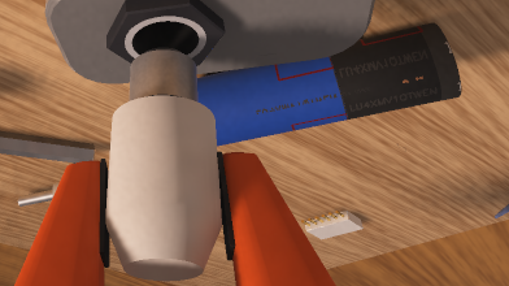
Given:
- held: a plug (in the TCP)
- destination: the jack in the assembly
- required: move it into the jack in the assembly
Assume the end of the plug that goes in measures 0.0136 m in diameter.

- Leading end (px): (163, 60)
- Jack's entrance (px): (165, 41)
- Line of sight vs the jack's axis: 53.9 degrees
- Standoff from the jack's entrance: 2.1 mm
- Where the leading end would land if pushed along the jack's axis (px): (162, 52)
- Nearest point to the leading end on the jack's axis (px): (166, 50)
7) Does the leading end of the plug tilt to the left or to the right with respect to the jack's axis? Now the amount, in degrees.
3.8 degrees right
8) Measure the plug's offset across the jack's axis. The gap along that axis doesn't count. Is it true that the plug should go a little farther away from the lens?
No
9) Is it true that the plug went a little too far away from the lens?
Yes
